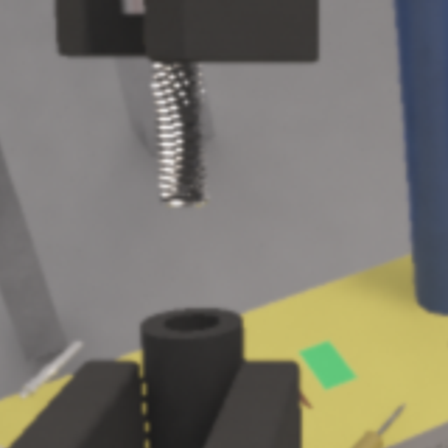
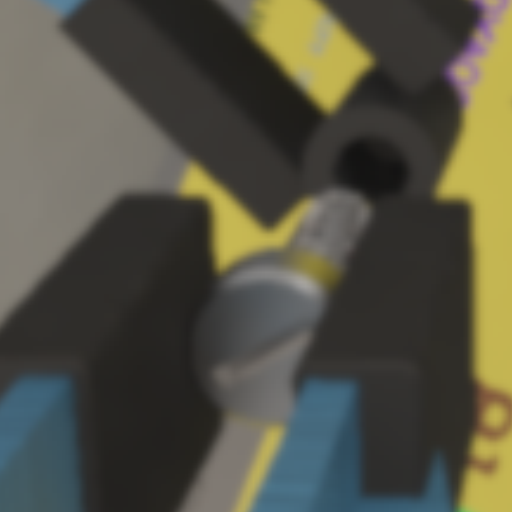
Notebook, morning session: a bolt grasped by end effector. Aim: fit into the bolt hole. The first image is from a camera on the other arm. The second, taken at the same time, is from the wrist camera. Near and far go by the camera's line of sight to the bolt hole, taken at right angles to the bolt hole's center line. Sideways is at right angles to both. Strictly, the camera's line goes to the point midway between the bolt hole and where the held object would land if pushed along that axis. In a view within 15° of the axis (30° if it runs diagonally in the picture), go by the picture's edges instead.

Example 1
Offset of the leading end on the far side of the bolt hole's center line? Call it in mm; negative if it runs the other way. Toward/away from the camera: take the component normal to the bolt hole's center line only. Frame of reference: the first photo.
-0.1

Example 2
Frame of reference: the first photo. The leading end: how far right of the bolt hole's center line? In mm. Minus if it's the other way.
-0.1
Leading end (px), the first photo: (184, 202)
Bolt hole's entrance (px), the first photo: (192, 322)
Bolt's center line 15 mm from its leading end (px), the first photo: (178, 106)
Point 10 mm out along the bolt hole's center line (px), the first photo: (188, 262)
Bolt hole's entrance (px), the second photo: (371, 172)
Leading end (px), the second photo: (340, 224)
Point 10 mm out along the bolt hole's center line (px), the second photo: (356, 198)
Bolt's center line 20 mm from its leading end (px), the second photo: (302, 290)
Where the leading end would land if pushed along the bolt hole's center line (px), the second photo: (370, 171)
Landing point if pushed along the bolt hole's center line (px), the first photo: (191, 322)

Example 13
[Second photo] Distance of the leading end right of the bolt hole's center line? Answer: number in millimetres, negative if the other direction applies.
-0.1

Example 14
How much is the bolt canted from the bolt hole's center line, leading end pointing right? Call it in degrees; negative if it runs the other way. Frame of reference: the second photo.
0

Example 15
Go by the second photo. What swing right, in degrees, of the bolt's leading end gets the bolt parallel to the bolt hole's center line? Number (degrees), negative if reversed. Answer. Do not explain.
0
